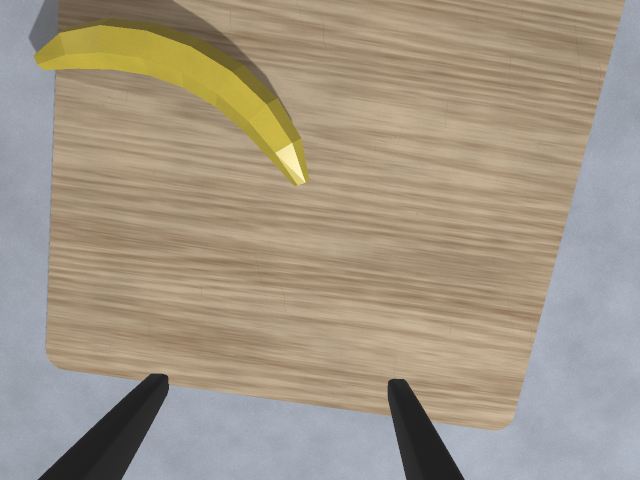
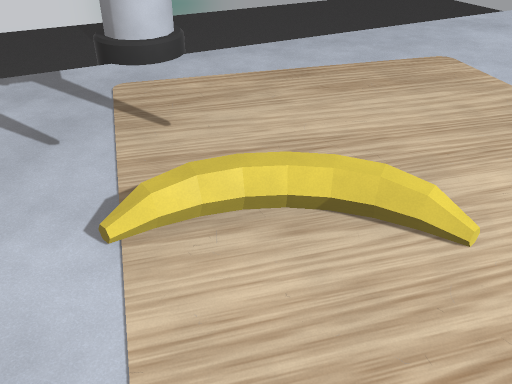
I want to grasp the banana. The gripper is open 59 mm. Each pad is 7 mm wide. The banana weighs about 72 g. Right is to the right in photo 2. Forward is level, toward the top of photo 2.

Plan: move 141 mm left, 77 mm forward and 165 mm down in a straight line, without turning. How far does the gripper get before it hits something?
About 209 mm
